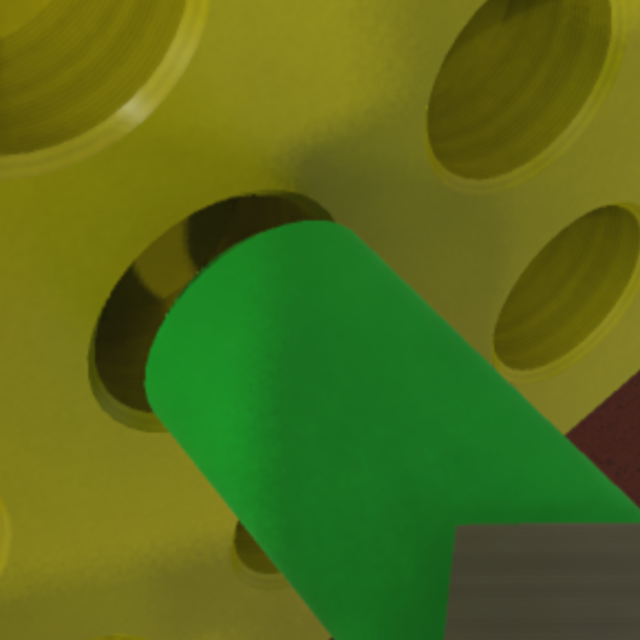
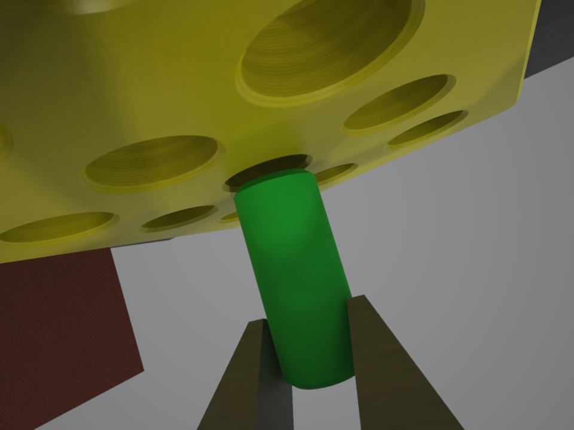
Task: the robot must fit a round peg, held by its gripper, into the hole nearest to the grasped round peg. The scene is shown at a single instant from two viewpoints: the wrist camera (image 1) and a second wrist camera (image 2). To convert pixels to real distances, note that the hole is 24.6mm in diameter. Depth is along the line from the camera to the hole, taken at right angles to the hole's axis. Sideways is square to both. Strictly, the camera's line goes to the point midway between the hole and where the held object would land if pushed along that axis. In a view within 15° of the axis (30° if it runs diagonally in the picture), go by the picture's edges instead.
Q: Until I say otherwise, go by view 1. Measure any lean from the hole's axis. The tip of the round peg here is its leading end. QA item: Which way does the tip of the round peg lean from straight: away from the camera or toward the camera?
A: The tip leans 3° toward the camera.
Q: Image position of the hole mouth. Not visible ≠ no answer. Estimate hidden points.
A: (223, 315)
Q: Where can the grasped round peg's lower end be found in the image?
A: (252, 316)
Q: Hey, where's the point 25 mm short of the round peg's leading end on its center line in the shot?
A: (418, 499)
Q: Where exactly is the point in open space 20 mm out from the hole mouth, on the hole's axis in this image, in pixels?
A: (349, 451)
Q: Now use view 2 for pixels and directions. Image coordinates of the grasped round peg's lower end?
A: (272, 181)
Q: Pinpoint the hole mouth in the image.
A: (267, 174)
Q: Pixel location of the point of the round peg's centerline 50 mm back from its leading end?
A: (322, 352)
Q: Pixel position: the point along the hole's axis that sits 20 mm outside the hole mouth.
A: (290, 240)
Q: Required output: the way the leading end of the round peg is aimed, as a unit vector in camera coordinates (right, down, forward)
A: [-0.28, -0.95, 0.11]
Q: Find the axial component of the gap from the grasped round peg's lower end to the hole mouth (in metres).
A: 0.002 m
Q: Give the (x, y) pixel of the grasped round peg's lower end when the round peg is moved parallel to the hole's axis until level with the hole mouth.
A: (270, 175)
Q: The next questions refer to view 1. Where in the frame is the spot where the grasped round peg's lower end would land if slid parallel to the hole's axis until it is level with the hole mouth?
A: (241, 305)
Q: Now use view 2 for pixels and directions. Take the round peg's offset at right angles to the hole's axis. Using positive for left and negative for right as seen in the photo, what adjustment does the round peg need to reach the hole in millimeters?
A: +1 mm
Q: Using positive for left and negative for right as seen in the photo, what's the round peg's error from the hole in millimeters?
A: -1 mm
